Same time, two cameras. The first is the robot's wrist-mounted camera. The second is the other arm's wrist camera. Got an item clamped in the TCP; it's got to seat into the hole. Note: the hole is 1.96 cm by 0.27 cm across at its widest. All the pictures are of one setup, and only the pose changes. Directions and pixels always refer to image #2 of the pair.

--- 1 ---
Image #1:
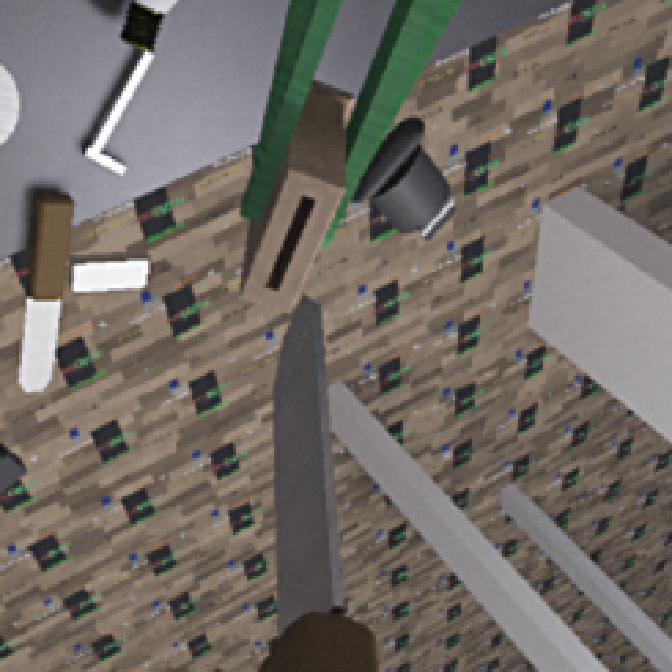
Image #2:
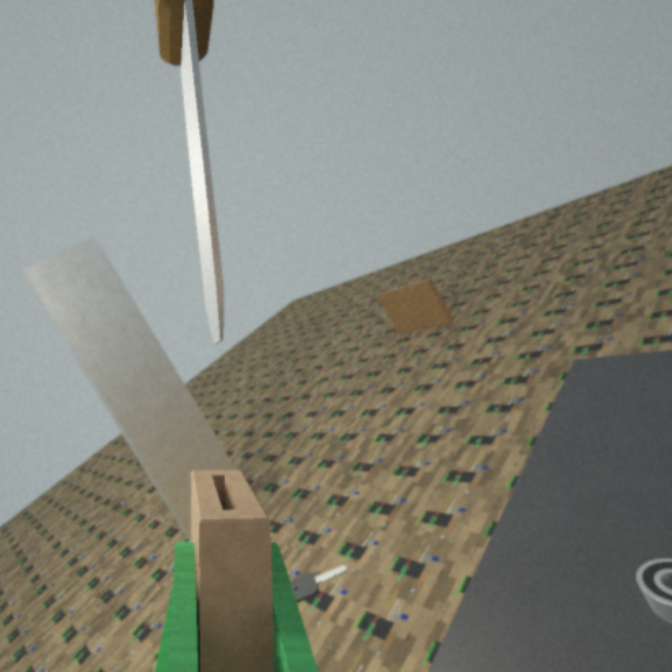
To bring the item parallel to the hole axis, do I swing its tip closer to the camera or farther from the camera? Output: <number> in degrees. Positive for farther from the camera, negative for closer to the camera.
3
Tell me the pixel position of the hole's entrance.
[223, 490]
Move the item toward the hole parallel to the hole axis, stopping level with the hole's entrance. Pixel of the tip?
[220, 494]
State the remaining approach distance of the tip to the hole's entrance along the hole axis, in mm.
26.5 mm

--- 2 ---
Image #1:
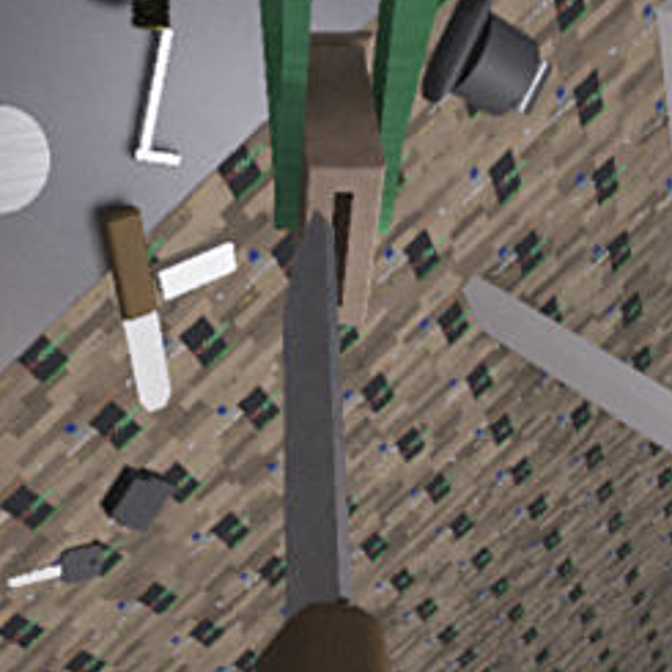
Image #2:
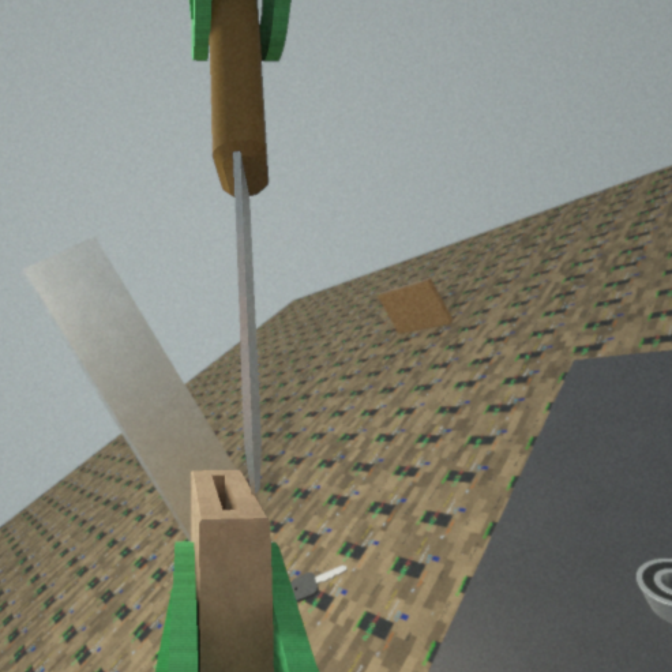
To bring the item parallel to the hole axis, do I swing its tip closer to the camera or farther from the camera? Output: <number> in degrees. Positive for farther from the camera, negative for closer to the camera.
10
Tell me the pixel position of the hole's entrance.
[223, 490]
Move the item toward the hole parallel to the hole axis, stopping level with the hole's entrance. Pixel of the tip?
[255, 496]
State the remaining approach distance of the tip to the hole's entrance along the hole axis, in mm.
1.0 mm

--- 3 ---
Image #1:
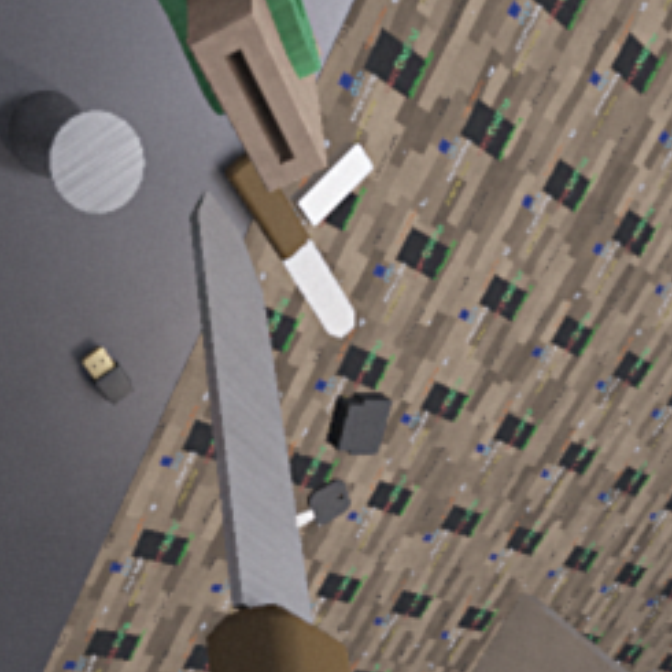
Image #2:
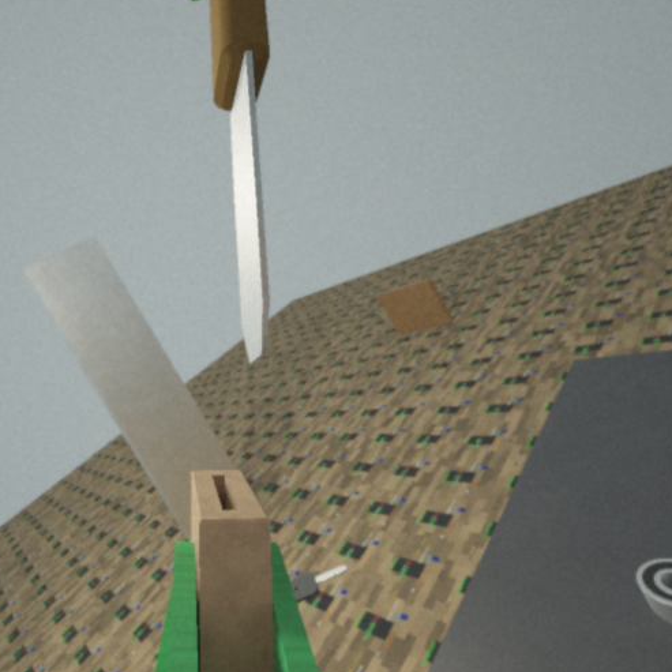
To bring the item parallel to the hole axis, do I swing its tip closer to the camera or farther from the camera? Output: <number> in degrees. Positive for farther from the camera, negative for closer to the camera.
11
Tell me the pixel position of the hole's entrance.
[223, 490]
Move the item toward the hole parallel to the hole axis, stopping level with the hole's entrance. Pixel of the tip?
[260, 491]
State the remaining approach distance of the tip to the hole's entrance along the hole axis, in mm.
23.4 mm
